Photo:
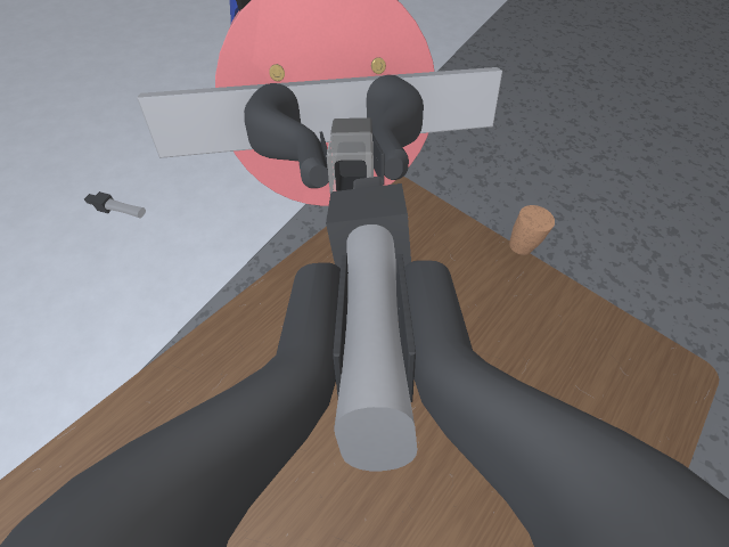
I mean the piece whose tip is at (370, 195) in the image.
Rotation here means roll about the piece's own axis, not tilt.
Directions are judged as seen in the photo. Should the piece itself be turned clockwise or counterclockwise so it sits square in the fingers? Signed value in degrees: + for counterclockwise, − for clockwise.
-6
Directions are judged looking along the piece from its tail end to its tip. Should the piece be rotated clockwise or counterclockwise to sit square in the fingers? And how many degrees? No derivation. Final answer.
Clockwise, 6°
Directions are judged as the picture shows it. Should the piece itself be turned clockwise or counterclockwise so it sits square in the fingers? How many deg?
Clockwise, 6°
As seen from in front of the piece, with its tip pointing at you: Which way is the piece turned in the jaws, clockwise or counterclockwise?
Clockwise
